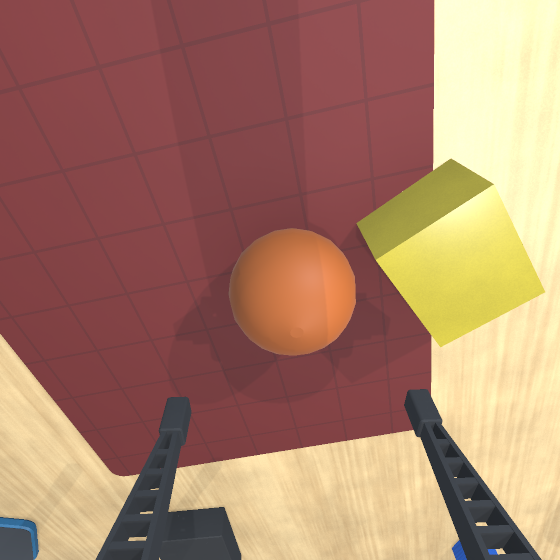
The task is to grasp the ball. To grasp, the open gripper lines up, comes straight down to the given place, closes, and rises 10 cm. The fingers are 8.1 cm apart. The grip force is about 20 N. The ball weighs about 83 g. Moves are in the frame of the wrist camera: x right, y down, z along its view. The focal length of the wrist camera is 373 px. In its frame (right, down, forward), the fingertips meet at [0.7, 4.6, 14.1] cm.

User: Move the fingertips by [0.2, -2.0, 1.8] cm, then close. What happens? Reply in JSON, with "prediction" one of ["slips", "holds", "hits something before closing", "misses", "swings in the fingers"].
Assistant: {"prediction": "misses"}
